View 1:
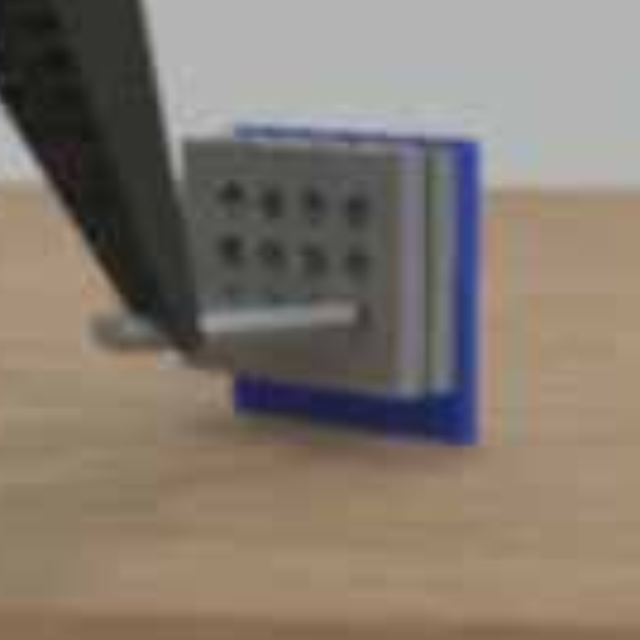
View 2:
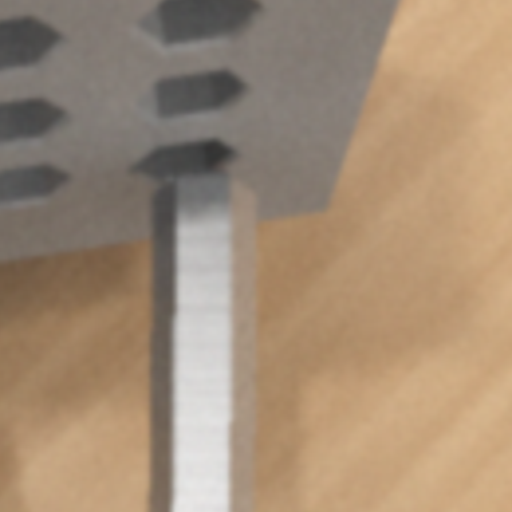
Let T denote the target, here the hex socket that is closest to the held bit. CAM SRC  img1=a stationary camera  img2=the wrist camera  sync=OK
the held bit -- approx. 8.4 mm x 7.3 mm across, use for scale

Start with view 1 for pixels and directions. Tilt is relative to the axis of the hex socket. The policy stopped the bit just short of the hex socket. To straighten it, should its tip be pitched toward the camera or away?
Its tip should be pitched away from the camera.
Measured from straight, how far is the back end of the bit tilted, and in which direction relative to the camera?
10.0°, away from the camera
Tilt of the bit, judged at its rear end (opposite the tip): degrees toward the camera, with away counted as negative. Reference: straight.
-10.0°
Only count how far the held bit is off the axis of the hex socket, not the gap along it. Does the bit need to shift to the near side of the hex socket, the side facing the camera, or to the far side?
far
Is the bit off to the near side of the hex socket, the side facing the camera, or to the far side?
near
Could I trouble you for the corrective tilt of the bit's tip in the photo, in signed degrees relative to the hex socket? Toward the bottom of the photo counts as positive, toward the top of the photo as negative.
-2.4°
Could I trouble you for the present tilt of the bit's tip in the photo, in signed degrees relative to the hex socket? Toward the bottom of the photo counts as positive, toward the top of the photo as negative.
+2.4°
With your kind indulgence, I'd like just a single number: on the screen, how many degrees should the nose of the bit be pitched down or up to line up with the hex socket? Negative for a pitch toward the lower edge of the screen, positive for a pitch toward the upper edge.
+2.4°
